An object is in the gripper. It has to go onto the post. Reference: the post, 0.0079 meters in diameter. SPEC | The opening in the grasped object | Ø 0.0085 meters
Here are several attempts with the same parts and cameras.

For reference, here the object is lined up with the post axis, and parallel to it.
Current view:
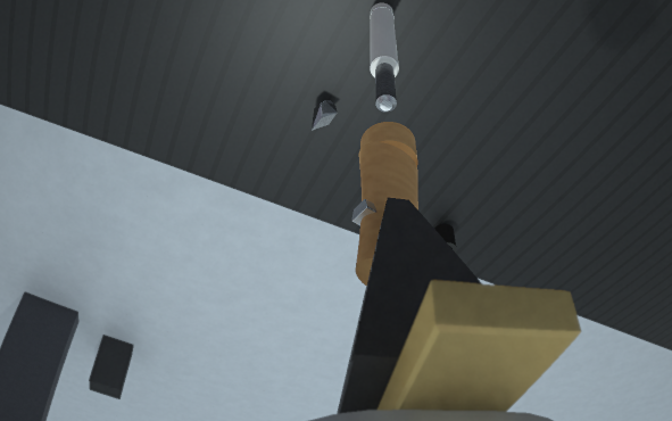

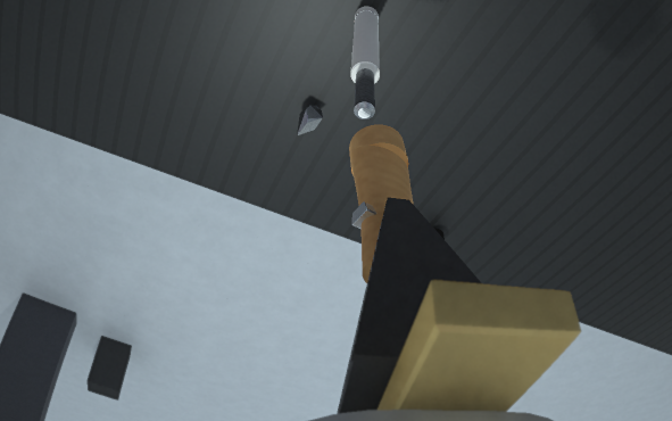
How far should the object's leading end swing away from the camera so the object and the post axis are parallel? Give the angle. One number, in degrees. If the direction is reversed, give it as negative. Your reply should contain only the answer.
-1
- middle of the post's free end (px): (364, 113)
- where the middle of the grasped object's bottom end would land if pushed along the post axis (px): (376, 114)
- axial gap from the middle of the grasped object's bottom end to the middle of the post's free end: 20.1 mm

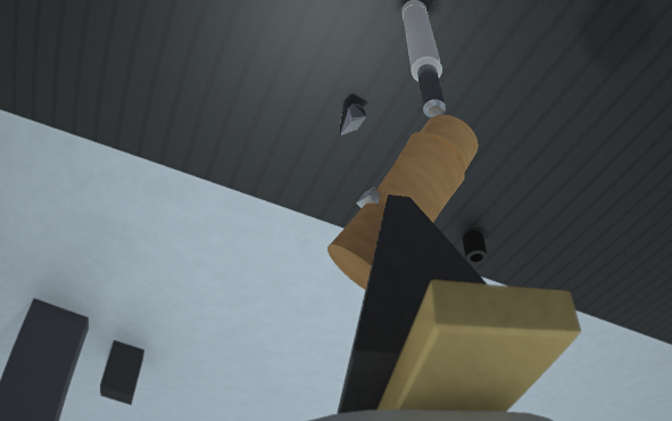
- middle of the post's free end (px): (434, 111)
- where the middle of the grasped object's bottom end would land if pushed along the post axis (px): (445, 112)
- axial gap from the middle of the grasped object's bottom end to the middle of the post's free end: 15.3 mm
